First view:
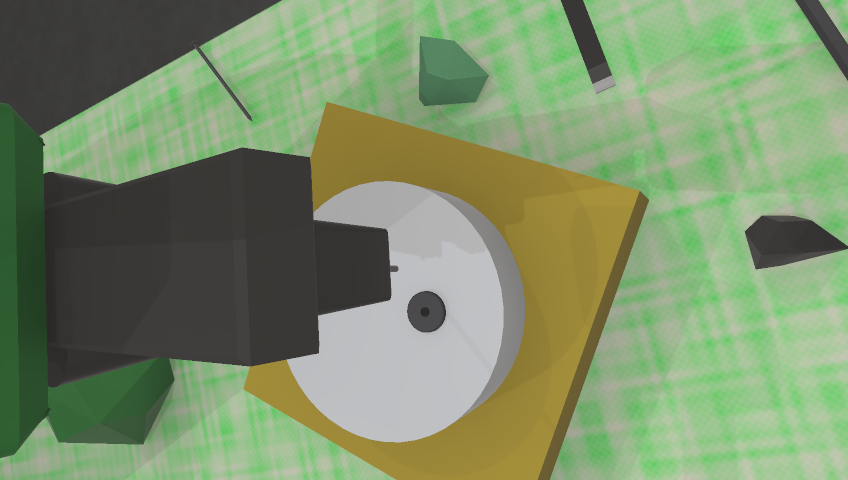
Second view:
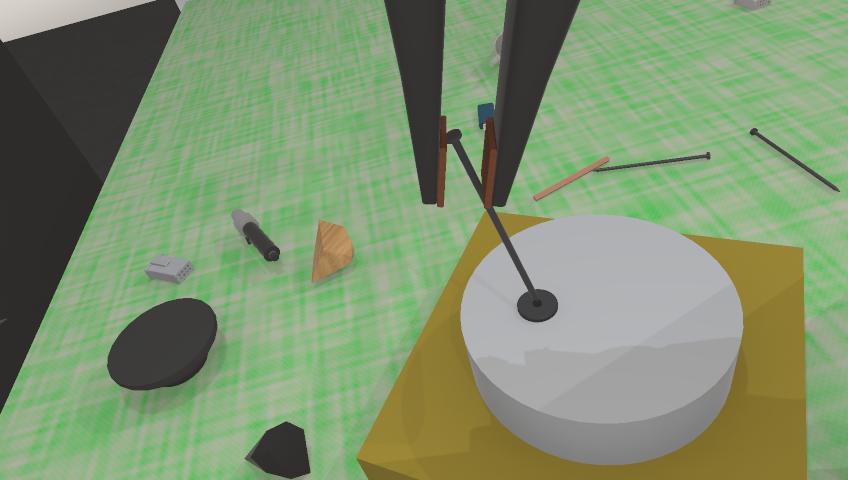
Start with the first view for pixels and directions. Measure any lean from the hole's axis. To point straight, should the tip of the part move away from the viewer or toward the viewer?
toward

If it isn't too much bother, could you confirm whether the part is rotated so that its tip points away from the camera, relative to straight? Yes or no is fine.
Yes

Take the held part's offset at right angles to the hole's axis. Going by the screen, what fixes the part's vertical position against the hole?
Bring it lower
